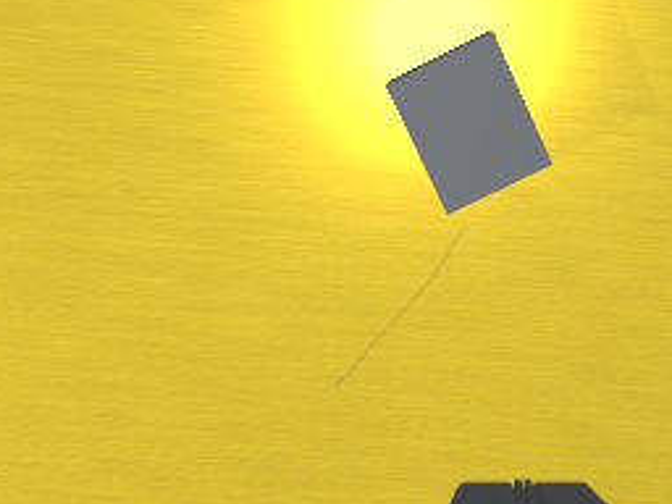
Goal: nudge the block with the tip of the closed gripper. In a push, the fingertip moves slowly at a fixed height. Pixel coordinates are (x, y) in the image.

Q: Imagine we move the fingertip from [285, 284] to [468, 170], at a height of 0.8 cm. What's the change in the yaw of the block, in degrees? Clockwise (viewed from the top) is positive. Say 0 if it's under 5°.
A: -31
